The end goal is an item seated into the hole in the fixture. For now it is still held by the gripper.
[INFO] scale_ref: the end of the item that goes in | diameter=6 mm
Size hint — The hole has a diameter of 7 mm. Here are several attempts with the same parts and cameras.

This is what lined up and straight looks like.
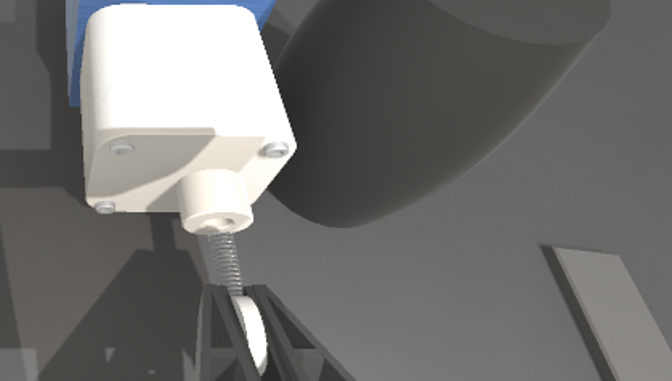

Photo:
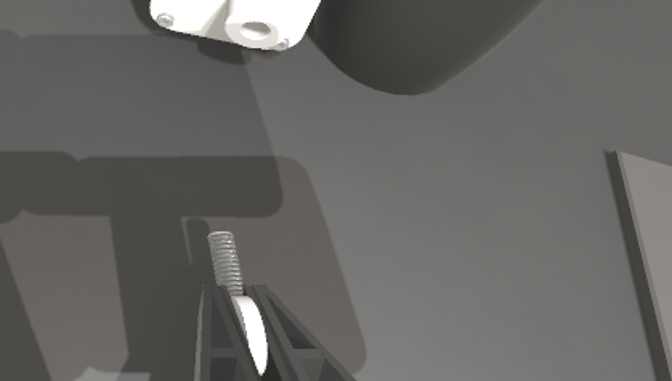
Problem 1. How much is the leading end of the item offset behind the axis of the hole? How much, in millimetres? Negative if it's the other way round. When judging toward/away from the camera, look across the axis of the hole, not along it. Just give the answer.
11.7
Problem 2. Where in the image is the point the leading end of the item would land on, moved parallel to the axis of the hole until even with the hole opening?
[237, 54]
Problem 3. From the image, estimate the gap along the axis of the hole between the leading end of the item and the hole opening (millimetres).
52.8 mm

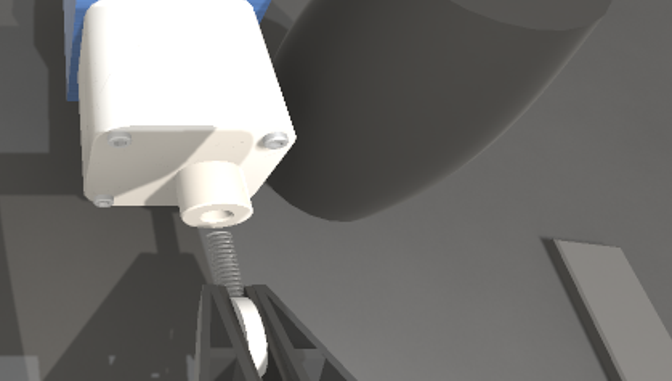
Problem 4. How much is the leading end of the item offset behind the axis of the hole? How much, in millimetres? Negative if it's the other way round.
1.8
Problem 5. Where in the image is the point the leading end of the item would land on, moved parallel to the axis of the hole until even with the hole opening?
[215, 219]
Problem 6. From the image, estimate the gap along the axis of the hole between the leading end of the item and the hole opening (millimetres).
3.5 mm

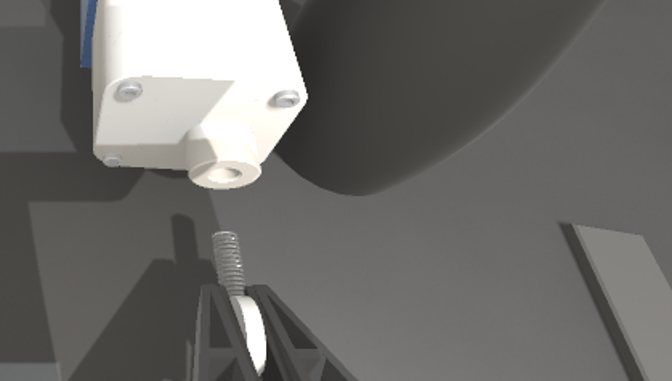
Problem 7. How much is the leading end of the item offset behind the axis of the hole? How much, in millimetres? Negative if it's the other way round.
8.0
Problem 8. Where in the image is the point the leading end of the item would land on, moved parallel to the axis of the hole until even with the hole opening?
[216, 189]
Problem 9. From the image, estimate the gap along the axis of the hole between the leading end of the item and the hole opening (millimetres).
10.8 mm
